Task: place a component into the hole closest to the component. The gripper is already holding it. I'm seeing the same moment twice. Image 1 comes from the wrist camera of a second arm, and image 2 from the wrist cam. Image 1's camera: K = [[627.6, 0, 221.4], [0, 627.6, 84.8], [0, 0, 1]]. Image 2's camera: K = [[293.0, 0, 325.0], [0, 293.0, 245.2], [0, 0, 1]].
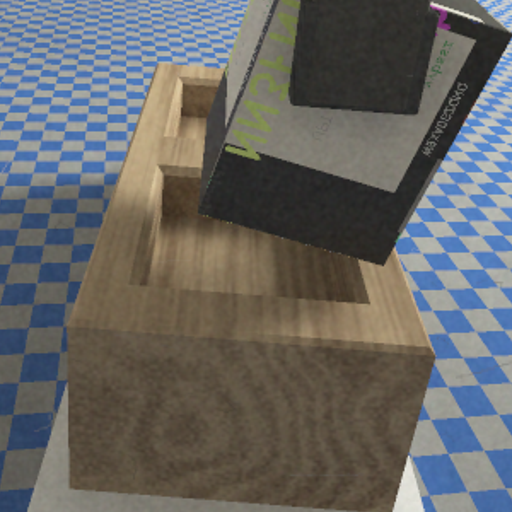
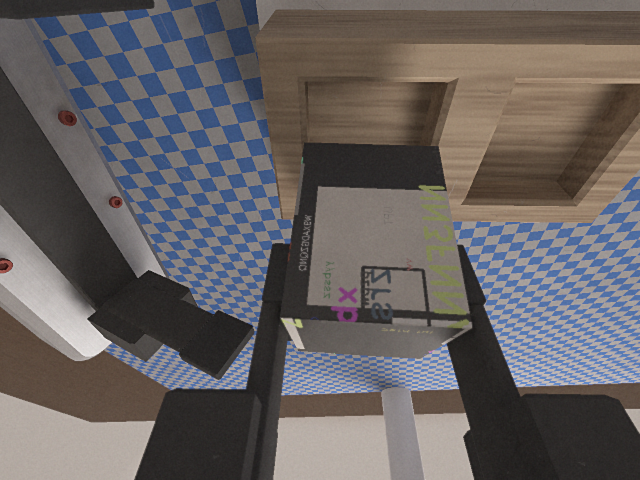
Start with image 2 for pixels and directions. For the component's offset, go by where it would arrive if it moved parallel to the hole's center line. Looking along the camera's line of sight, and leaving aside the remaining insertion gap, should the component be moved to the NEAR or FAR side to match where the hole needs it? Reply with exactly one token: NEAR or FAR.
NEAR
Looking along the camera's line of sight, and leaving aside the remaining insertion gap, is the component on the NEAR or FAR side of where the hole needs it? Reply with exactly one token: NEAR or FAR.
FAR
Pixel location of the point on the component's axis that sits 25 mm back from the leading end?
[364, 250]
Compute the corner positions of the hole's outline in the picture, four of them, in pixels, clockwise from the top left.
[304, 83], [450, 84], [416, 200], [309, 199]
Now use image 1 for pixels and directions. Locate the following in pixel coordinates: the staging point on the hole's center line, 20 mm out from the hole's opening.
[256, 148]
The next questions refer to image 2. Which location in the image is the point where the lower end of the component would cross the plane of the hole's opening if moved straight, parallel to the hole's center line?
[361, 168]
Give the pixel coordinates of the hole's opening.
[369, 151]
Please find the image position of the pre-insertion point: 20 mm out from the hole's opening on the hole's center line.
[374, 183]
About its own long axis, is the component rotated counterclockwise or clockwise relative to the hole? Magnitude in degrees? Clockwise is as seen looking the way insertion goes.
0°
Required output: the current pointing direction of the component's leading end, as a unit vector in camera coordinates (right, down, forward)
[0.06, -0.87, 0.49]
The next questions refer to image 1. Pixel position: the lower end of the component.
[285, 185]
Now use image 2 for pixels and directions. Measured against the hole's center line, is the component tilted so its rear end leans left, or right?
Left
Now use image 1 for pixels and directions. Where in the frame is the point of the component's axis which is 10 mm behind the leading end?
[301, 148]
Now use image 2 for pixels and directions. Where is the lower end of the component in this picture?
[364, 188]
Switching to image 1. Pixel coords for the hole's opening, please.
[247, 223]
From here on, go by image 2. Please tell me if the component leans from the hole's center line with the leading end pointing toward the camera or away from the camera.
Toward
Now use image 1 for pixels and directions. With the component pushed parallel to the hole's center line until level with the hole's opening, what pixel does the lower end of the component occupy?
[278, 231]
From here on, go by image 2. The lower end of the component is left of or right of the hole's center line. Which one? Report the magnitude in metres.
Left, 0.0036 m
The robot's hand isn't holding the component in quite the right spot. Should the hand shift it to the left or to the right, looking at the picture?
It should shift it to the right.
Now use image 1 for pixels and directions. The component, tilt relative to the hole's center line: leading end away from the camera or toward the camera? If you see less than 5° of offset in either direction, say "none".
none
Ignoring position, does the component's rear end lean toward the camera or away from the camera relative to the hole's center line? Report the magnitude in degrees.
Toward, 1°
